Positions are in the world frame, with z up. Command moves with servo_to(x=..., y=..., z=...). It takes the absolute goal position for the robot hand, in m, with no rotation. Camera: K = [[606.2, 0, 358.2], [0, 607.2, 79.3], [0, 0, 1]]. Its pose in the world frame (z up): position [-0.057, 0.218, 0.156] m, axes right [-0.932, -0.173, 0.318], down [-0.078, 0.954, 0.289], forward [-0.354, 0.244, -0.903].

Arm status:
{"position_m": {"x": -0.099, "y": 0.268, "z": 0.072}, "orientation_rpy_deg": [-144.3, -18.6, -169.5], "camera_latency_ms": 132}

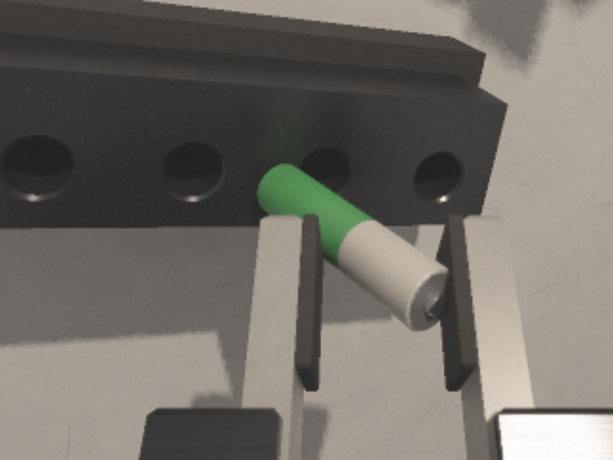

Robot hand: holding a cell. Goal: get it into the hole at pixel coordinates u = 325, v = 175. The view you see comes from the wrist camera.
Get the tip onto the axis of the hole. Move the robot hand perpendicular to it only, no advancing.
servo_to(x=-0.109, y=0.266, z=0.072)
